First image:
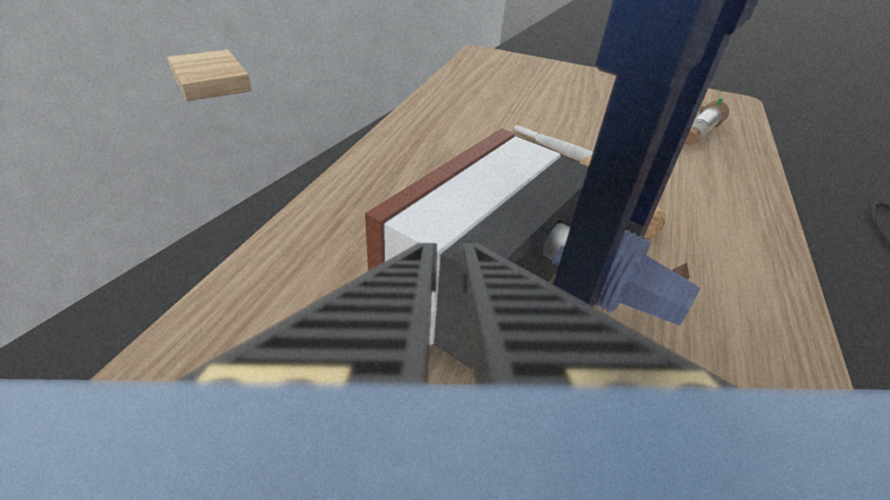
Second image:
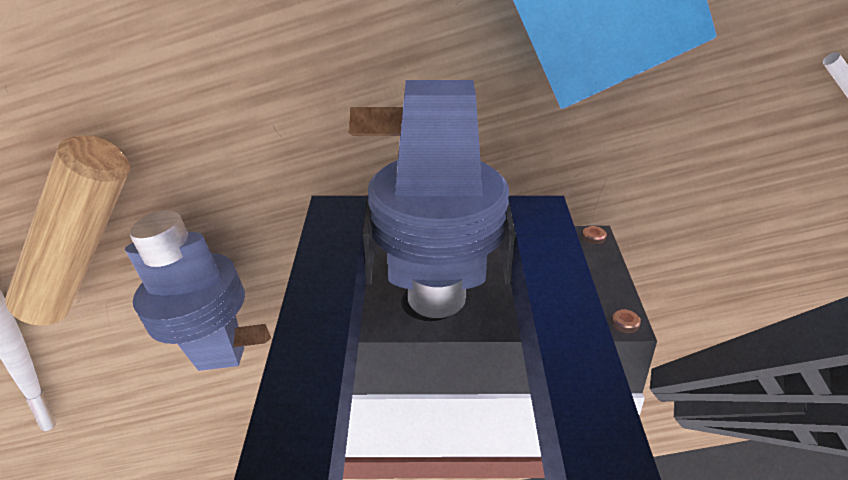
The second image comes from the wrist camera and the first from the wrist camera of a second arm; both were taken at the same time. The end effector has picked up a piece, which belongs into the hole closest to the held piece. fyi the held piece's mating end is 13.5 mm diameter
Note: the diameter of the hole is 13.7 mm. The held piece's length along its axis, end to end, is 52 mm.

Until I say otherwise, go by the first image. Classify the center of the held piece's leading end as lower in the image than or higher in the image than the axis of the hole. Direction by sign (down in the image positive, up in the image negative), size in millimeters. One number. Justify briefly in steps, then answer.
Tip at [551, 239], hole at [552, 236]
Gap along the axis ≈ 0.2 mm
Pushed straight in, it lands at [550, 238]
Its miss has a component of 3.0 px down in the image
Scale that way ≈ 2.69 px/mm
Offset = 3.0 / 2.69 = 1.1 mm
Answer: 1.1
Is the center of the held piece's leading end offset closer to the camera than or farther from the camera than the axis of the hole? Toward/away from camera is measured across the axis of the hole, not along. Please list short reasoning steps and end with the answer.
The first image: tip at [551, 239], hole at [552, 236]
The second image: tip at [436, 299], hole at [430, 301]
Let g be the gap along the axis, d the offset away from the first image's camera, and s the offset downward in the first image
s ≈ 1.1 mm
In the first image it looks 0.0 mm out along the axis: 0.97 g + 0.26 d = 0.0
In the second image it looks 1.5 mm across the axis (right is positive): -0.79 d + 0.61 s = 1.5
Solving: g = 0.3 mm, d = -1.0 mm
Answer: Closer
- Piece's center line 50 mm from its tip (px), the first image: [685, 304]
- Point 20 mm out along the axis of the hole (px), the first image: [602, 259]
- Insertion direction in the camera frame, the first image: [-0.80, -0.43, 0.43]
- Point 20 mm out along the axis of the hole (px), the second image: [430, 230]
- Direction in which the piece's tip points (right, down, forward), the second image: [0.00, 0.82, 0.57]
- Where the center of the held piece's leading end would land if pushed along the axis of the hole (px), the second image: [436, 300]
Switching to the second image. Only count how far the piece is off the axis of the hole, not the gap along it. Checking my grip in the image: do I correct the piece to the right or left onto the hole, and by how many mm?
Left, 1.5 mm
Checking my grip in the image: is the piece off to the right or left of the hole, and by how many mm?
Right, 1.5 mm
